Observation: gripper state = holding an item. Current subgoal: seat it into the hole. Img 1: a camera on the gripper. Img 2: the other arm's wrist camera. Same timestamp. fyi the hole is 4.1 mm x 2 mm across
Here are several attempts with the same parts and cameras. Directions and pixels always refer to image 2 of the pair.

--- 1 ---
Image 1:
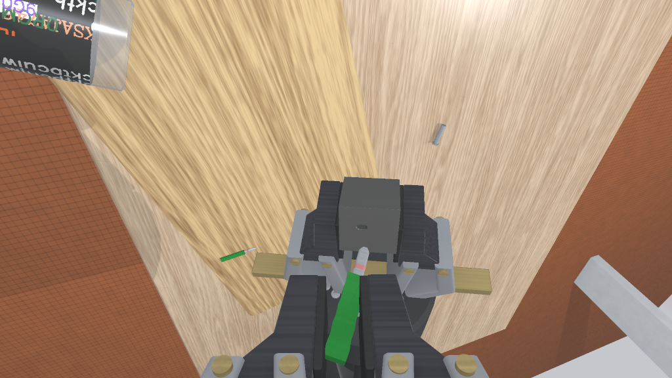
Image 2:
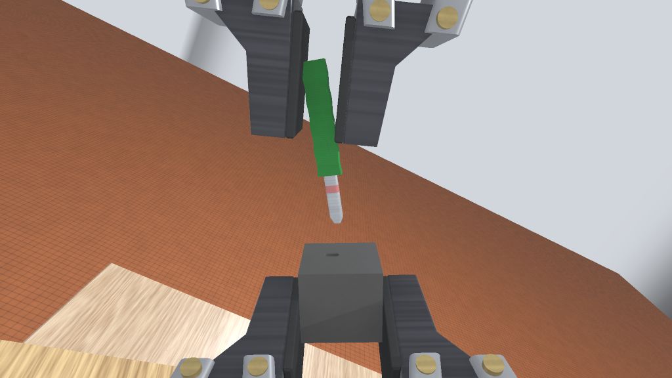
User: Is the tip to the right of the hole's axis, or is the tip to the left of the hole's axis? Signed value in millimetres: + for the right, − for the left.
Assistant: 2
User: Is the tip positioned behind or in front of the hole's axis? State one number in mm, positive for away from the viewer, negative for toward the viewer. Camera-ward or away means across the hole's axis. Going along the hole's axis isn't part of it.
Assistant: -1
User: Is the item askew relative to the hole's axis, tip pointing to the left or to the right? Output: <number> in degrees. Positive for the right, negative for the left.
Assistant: 7
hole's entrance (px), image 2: [331, 254]
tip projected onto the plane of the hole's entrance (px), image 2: [338, 256]

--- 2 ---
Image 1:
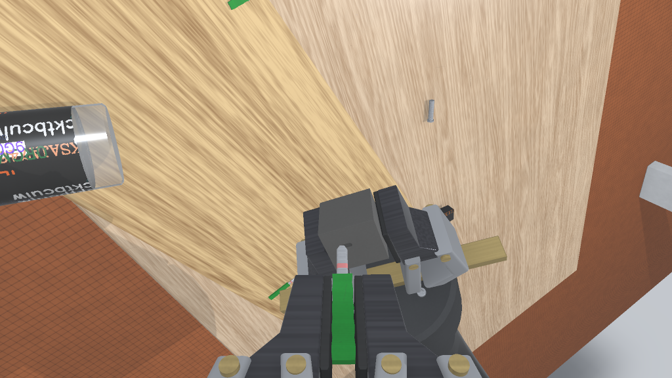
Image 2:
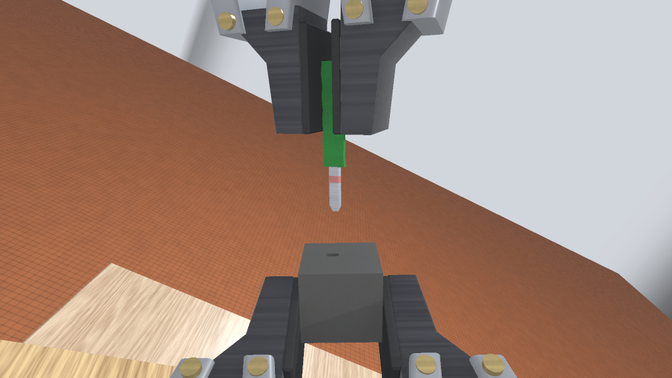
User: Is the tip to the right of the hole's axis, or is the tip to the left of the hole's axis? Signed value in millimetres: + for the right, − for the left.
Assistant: 1
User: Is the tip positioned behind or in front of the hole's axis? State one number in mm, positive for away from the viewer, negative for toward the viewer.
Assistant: 10
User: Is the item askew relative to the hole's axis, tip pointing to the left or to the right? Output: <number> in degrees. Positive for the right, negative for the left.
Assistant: 0
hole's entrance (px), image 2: [331, 254]
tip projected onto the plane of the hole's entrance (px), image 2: [335, 242]

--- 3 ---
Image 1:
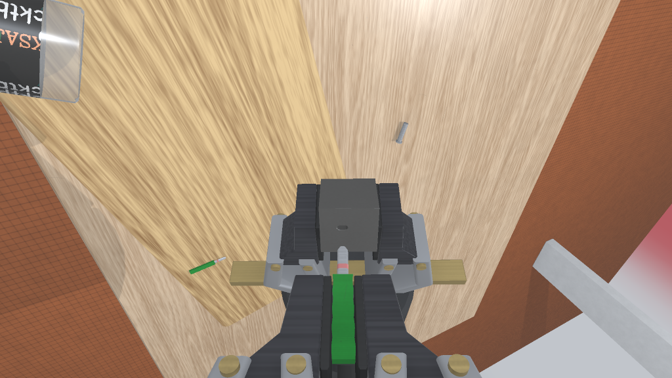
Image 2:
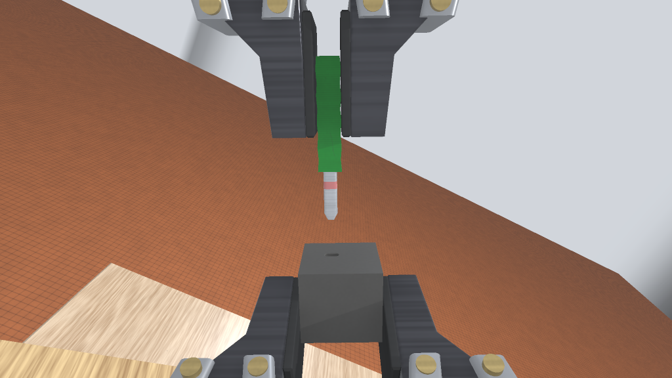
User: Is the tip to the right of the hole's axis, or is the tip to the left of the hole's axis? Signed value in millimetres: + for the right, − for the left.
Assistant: 0
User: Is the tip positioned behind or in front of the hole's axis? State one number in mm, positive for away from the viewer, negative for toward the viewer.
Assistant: 0
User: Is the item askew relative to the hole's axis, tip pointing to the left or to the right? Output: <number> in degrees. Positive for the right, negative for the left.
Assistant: 0
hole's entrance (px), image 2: [331, 254]
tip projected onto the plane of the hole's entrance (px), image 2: [331, 254]

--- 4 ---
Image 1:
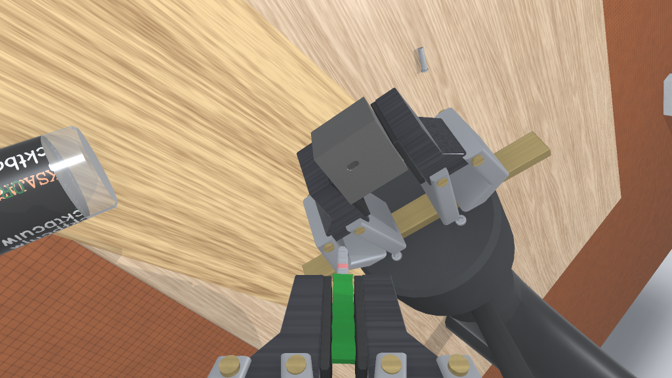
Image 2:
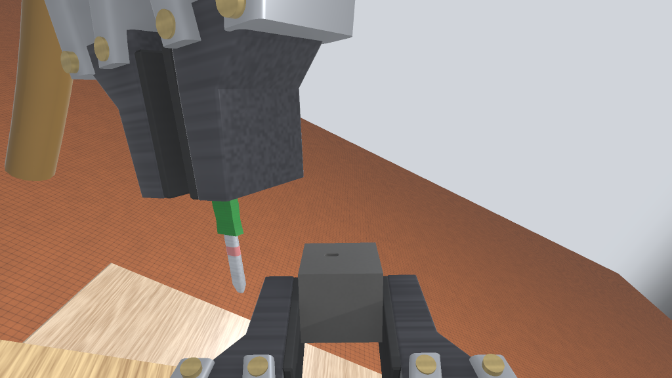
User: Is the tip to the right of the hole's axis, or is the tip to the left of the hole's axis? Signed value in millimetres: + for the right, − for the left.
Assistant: -24
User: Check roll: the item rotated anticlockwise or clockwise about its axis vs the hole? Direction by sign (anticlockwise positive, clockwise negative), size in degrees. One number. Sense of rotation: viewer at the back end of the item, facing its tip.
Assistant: -37
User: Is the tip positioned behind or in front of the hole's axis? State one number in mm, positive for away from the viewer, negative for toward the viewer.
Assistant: -22
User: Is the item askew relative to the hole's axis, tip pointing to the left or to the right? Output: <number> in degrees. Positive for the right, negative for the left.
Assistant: 5
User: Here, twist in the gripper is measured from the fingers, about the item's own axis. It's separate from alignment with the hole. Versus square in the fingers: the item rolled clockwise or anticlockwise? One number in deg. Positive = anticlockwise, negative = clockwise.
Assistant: -4
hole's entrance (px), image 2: [331, 254]
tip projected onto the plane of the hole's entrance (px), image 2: [241, 299]

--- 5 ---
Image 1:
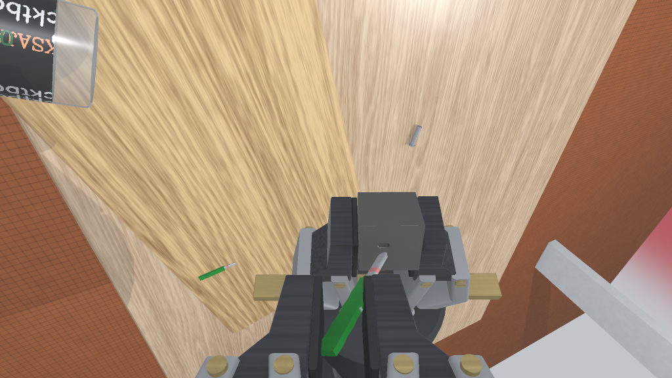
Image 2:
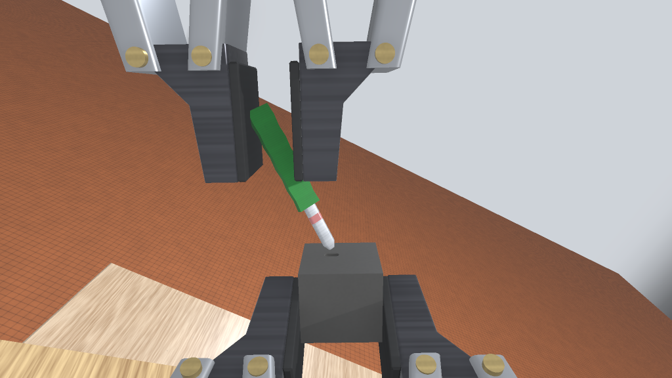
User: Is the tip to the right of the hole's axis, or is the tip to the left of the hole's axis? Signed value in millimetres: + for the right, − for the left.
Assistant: 0
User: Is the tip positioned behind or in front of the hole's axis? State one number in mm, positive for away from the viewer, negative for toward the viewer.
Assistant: -1
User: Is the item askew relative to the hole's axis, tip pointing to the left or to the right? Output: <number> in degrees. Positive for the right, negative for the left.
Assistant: 26
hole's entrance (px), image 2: [331, 254]
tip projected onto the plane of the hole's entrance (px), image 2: [331, 256]

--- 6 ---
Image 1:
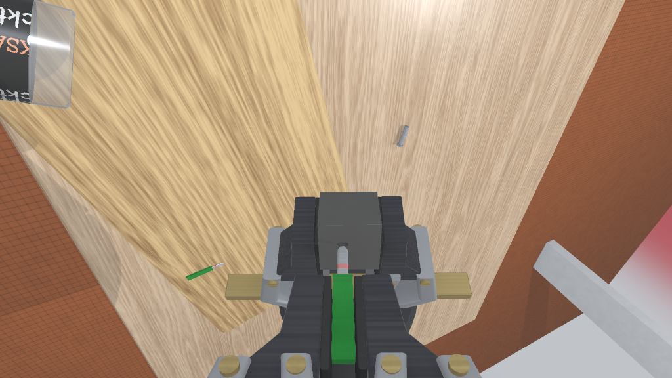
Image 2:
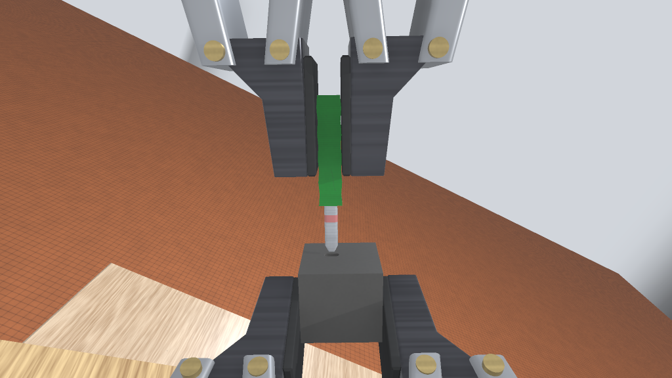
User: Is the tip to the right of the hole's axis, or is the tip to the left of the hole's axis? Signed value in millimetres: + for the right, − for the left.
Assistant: 0
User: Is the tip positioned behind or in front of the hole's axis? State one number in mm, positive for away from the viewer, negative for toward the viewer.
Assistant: 0
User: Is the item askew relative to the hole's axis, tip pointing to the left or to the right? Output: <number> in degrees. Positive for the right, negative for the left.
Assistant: 0
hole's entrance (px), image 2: [331, 254]
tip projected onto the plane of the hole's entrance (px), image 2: [331, 254]
